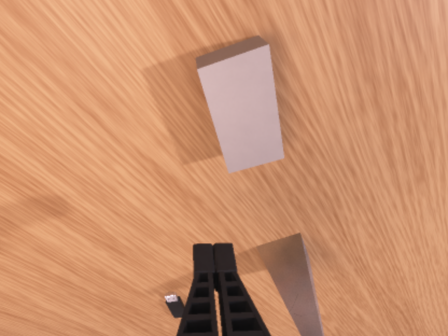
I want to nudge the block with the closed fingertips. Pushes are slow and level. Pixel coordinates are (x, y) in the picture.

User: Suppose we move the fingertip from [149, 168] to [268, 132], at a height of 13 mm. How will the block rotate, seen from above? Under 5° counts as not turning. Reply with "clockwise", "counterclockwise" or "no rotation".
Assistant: counterclockwise
